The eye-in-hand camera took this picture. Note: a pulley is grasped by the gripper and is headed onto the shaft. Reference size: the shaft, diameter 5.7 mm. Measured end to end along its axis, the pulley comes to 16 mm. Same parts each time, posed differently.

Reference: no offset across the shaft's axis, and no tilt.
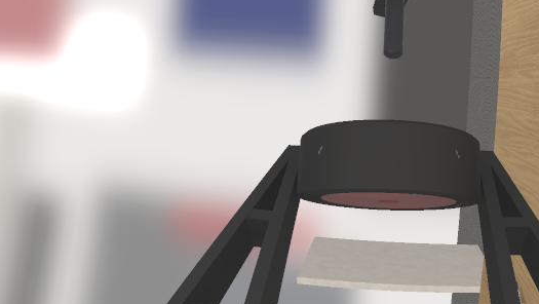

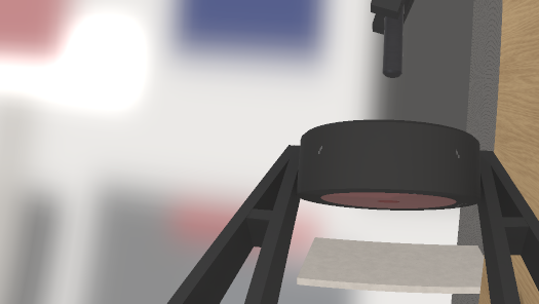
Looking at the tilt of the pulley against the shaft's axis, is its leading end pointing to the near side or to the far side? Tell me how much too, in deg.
0°

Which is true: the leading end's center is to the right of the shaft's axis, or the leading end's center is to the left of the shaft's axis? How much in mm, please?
0.0 mm

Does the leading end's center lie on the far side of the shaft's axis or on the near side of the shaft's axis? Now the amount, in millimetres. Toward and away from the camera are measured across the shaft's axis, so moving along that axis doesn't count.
1.2 mm to the near side

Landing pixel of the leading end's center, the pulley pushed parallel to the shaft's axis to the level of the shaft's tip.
(392, 73)

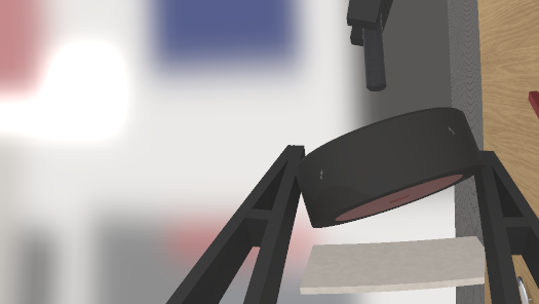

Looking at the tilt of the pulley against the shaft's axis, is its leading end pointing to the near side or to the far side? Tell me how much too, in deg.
0°

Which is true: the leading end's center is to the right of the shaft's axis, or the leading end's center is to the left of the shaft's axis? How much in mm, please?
0.2 mm left

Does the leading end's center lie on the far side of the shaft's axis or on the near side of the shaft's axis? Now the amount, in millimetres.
2.9 mm to the far side

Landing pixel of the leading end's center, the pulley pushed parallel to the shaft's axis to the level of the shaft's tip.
(376, 92)

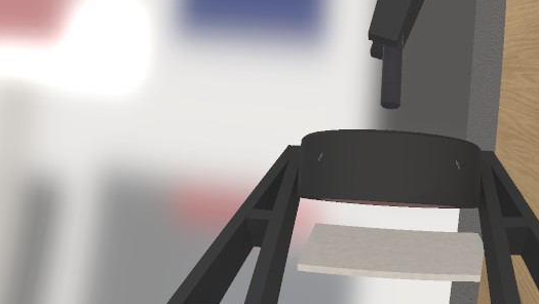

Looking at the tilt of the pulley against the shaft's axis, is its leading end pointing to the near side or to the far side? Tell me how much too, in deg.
3° to the near side

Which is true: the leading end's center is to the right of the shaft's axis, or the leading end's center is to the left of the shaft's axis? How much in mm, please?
0.6 mm right

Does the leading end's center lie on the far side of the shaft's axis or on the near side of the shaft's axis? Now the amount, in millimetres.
1.0 mm to the far side

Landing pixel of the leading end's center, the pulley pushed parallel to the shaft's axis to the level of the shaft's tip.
(392, 108)

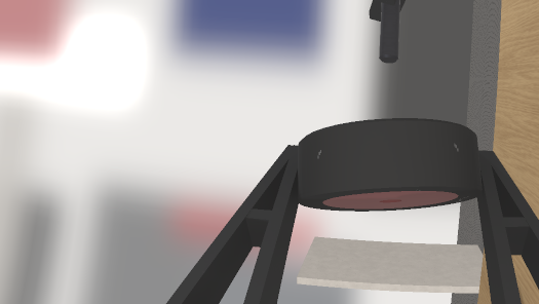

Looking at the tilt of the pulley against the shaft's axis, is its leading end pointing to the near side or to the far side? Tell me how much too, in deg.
1° to the far side

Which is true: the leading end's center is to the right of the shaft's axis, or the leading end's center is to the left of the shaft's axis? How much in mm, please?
0.5 mm right

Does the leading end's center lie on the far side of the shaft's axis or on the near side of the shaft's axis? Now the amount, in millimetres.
1.2 mm to the near side

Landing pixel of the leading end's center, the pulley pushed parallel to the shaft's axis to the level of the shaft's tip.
(390, 58)

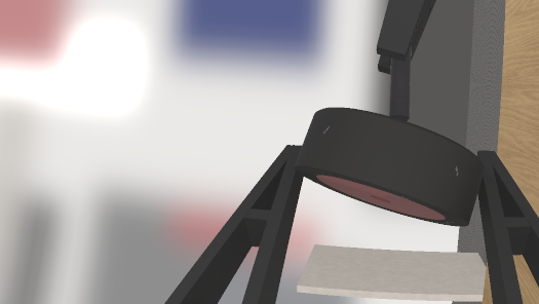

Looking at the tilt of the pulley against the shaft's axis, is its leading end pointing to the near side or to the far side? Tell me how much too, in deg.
0°

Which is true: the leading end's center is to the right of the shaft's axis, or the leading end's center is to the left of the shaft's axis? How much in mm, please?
0.0 mm

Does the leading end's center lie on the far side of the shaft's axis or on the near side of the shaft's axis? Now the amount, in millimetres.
0.1 mm to the near side

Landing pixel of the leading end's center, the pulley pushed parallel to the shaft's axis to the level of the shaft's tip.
(399, 120)

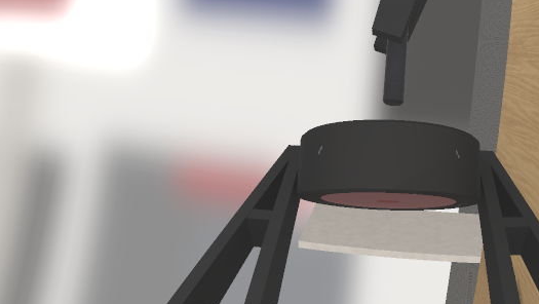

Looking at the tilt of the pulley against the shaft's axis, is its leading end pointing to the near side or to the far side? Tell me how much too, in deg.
4° to the far side

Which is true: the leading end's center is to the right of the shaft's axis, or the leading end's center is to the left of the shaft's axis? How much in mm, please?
0.0 mm

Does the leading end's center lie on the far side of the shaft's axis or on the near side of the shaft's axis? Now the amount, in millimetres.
3.1 mm to the far side

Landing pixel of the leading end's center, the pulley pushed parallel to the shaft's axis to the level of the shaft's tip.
(392, 106)

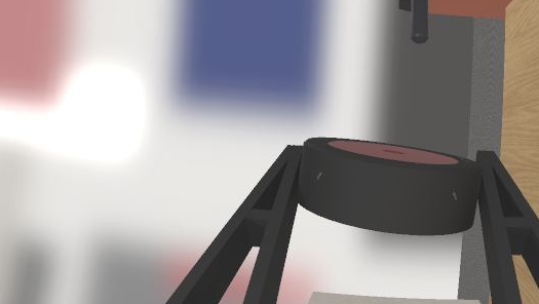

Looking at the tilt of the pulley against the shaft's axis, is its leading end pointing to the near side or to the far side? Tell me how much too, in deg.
25° to the near side

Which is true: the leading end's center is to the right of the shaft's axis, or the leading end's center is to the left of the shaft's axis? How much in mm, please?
6.9 mm left

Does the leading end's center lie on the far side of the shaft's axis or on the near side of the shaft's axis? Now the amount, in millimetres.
5.1 mm to the near side

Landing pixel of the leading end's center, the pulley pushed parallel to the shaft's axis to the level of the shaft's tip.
(397, 30)
